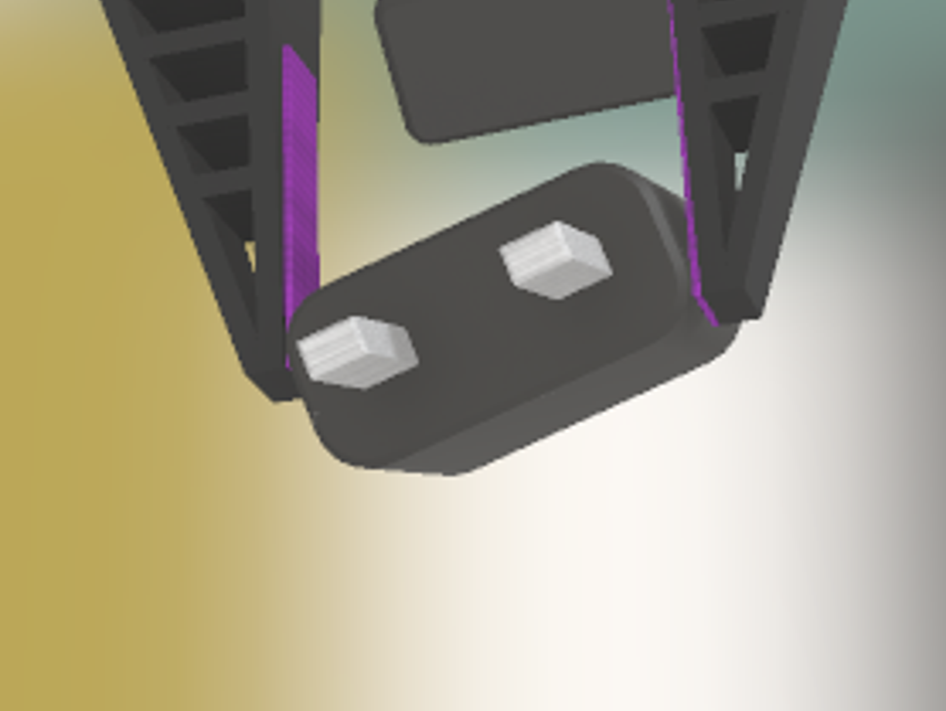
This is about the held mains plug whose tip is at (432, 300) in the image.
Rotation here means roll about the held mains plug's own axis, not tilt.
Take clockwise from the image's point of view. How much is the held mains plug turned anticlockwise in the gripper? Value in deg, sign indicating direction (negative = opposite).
+14.7

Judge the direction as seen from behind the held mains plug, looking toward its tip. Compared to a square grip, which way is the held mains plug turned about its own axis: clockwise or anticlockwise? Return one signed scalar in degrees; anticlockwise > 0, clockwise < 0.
-14.7
